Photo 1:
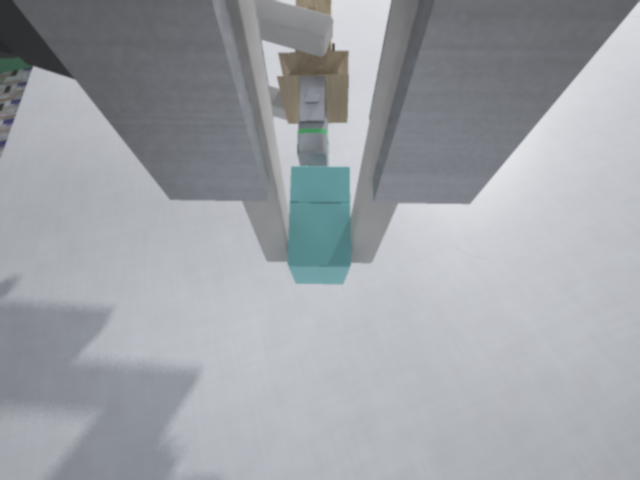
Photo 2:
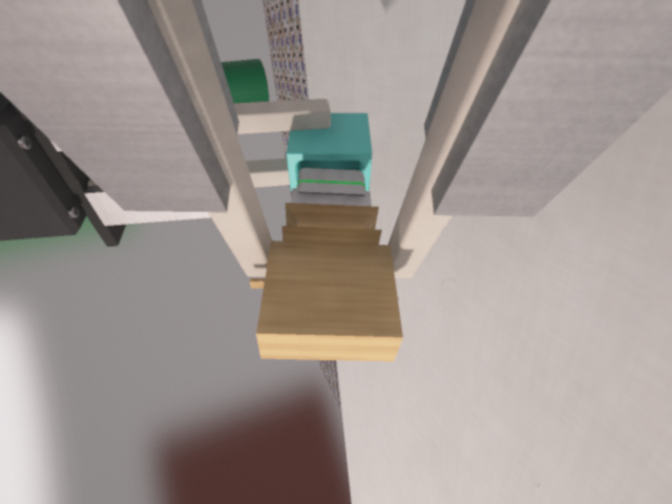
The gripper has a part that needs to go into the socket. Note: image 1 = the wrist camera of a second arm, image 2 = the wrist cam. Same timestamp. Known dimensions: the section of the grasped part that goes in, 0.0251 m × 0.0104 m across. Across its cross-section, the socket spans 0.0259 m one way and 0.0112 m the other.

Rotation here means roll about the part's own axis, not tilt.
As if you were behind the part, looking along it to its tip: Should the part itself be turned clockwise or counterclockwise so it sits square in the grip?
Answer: counterclockwise
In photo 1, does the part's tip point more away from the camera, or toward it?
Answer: toward
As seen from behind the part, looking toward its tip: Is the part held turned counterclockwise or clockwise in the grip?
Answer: clockwise
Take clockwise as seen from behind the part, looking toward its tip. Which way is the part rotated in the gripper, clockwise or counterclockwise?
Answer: clockwise
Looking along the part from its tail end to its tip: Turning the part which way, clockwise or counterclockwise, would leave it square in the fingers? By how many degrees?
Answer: counterclockwise, 2 degrees
